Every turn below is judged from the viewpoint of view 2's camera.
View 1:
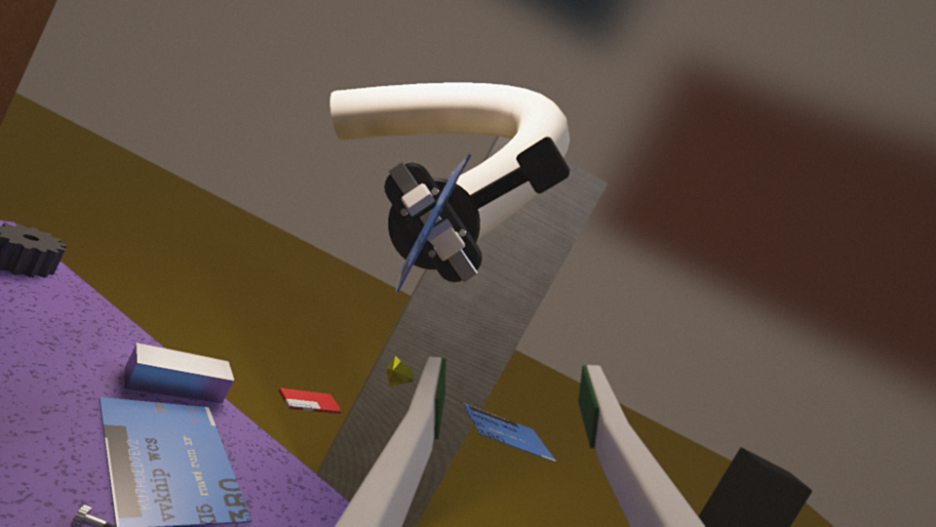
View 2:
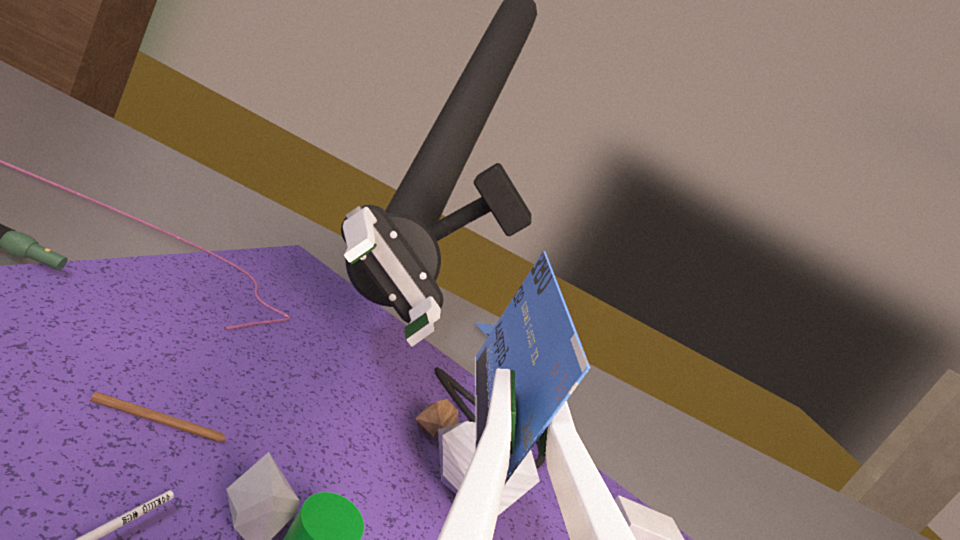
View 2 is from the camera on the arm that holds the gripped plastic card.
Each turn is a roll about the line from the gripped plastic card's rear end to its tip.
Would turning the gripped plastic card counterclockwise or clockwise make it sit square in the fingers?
counterclockwise
